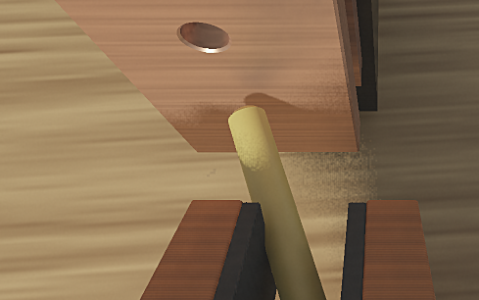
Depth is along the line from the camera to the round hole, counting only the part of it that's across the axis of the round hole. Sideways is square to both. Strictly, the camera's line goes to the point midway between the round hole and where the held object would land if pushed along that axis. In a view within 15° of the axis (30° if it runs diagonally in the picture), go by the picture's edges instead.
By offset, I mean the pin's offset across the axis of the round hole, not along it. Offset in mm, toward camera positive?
-14.0 mm

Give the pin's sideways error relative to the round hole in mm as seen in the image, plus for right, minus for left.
+7.0 mm

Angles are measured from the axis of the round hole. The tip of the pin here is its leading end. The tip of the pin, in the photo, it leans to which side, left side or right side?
left

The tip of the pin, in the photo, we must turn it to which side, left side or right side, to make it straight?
right

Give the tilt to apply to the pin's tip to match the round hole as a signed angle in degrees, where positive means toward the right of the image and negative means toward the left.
+20.4°
